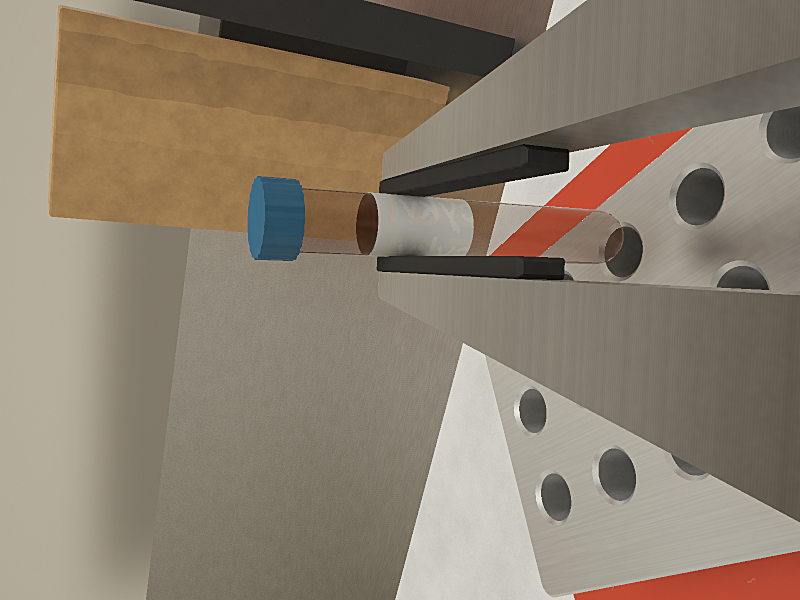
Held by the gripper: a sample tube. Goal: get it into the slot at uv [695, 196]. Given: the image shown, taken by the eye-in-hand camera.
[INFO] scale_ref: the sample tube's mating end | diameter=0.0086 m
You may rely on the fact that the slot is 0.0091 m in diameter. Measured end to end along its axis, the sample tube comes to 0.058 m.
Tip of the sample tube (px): (616, 238)
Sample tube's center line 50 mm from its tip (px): (315, 221)
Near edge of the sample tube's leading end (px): (624, 239)
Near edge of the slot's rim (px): (720, 198)
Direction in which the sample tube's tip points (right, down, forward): [0.92, 0.01, 0.39]
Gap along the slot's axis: 9.8 mm
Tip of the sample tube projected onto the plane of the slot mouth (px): (659, 242)
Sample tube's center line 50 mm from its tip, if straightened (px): (326, 208)
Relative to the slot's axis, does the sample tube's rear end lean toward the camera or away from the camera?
Away
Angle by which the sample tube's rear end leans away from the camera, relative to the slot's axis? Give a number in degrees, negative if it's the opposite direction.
+4
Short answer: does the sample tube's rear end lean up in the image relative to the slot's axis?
No
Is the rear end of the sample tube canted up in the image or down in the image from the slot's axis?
Down
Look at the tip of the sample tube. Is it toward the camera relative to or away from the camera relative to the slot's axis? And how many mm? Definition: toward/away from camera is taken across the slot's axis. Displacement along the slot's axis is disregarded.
Away, 5.4 mm
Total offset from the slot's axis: 9.8 mm
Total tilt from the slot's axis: 5 degrees
